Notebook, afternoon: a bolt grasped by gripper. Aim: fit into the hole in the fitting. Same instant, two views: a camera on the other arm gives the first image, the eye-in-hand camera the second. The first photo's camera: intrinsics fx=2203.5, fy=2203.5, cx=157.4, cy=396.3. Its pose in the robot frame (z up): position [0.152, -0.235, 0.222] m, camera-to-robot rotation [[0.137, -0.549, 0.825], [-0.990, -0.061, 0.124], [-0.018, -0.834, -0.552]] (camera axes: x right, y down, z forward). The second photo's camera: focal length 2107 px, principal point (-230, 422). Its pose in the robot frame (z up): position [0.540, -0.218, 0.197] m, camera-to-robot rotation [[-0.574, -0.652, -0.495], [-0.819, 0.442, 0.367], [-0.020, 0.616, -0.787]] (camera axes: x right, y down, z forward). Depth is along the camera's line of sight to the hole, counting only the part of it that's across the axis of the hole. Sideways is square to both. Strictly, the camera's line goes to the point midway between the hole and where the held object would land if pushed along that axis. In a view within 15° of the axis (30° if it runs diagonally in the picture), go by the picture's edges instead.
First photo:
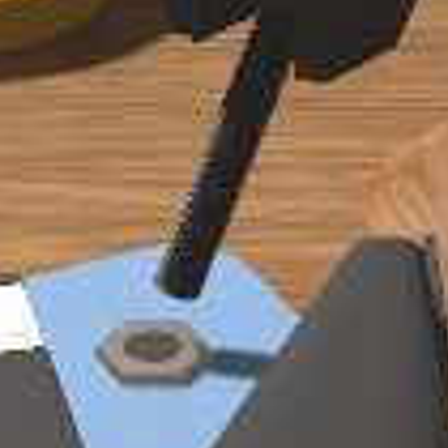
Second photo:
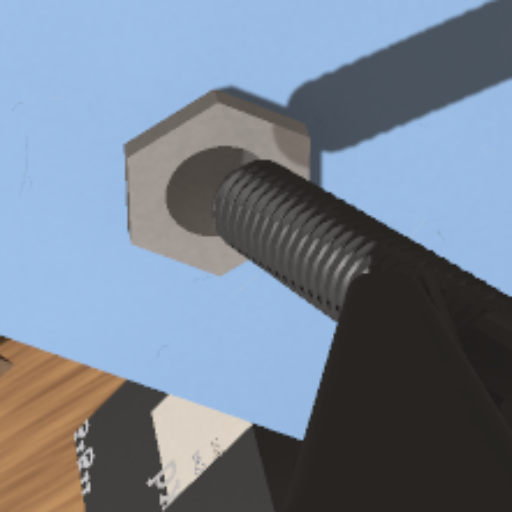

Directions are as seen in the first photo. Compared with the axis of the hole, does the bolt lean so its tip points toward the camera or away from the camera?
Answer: toward
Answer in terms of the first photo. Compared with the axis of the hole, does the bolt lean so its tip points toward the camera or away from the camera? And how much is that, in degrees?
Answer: toward, 4.7 degrees
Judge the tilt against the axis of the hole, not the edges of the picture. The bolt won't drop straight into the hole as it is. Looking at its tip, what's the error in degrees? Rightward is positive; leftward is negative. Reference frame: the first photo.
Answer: -20.4°
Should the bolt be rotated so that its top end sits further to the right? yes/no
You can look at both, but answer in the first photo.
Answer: no
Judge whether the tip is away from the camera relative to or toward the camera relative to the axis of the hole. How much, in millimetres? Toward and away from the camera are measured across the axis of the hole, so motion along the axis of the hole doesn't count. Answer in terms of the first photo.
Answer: away, 2.4 mm
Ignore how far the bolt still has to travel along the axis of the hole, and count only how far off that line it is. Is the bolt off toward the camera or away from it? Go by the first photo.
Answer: away
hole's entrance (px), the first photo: (153, 346)
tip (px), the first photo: (176, 288)
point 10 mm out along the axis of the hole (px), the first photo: (152, 291)
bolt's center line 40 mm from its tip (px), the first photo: (267, 56)
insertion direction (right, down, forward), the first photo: [0.02, 0.83, 0.55]
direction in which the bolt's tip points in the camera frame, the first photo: [-0.33, 0.83, 0.45]
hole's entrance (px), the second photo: (219, 192)
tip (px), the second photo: (254, 205)
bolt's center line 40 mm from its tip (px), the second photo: (495, 359)
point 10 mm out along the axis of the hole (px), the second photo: (236, 255)
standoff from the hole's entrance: 8.9 mm
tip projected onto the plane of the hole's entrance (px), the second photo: (237, 149)
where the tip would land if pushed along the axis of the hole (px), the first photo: (177, 337)
